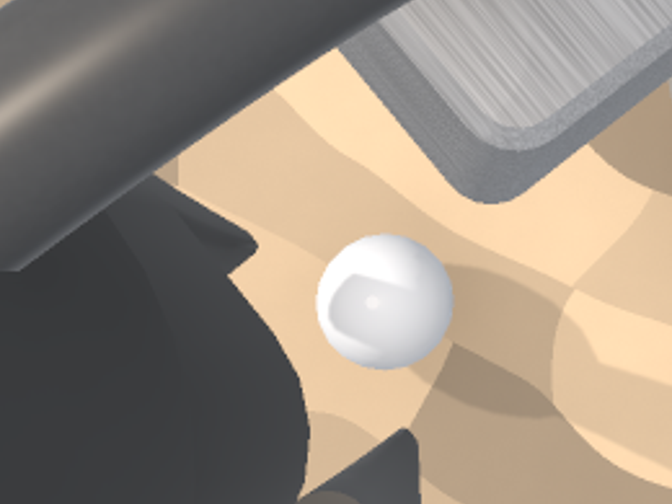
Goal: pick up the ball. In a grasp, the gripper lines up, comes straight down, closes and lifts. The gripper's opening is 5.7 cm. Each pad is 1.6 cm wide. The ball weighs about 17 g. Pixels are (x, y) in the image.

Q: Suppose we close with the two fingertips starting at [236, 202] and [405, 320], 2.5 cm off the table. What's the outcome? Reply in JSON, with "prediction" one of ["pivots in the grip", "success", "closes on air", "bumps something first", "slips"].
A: {"prediction": "bumps something first"}
